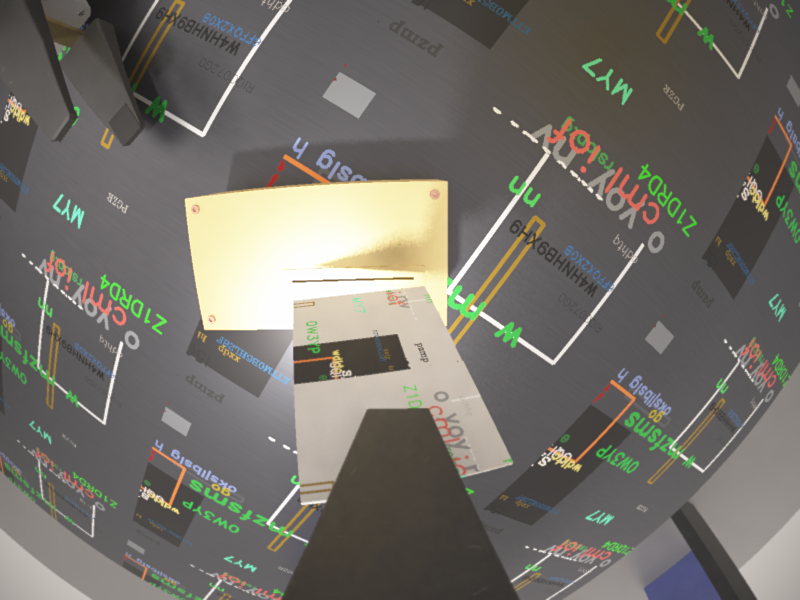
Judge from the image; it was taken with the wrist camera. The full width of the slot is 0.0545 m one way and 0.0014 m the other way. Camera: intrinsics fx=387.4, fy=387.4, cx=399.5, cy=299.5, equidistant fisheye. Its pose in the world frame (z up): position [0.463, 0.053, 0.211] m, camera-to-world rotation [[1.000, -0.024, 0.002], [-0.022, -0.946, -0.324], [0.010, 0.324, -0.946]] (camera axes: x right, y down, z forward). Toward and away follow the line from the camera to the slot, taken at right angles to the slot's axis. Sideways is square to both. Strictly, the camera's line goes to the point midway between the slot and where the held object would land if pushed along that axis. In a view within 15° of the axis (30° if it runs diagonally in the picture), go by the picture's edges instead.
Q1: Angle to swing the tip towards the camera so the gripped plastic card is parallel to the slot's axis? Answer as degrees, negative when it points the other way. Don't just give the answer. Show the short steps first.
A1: Tip at x=359, y=293
50 mm back along its center line: x=383, y=383
If it were straight, that would be at x=344, y=348
The difference has a component of 27.2 px further from the camera
At about 3.0 px/mm, that's 27.2 / 3.0 = 9.1 mm
Its tail end leans asin(9.1 / 50) = 10° that way, so its tip points nearer to the camera
Final answer: -10

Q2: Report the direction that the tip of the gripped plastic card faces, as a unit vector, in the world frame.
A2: [-0.21, 0.28, -0.94]

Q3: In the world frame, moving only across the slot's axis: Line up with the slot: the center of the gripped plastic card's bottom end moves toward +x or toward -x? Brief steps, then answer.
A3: Move to the right ≈ -5.1 mm, along [0.93, -0.36, 0.00]
Move further from the camera ≈ 0.2 mm, along [-0.36, -0.93, 0.00]
x: -5.1 × 0.93 + 0.2 × -0.36 = -4.8 mm
Final answer: -x

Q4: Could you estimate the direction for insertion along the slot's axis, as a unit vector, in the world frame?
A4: [0.00, 0.00, -1.00]

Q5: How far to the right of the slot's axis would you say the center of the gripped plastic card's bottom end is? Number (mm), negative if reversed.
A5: 5.1

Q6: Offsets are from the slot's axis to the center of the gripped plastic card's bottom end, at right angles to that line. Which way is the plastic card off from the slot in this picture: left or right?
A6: right

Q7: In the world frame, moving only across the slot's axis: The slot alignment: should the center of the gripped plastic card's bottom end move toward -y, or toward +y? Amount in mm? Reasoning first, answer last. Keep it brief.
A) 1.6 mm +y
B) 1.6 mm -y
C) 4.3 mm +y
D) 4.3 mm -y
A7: Move to the right ≈ -5.1 mm, along [0.93, -0.36, 0.00]
Move further from the camera ≈ 0.2 mm, along [-0.36, -0.93, 0.00]
y: -5.1 × -0.36 + 0.2 × -0.93 = 1.6 mm
Final answer: A

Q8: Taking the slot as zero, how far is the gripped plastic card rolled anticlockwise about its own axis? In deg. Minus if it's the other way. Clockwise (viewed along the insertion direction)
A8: 0

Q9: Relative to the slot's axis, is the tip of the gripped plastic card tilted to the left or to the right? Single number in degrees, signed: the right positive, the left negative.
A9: -17
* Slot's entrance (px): x=351, y=279
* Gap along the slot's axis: 14.5 mm
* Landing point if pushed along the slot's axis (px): x=362, y=283
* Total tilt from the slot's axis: 20°
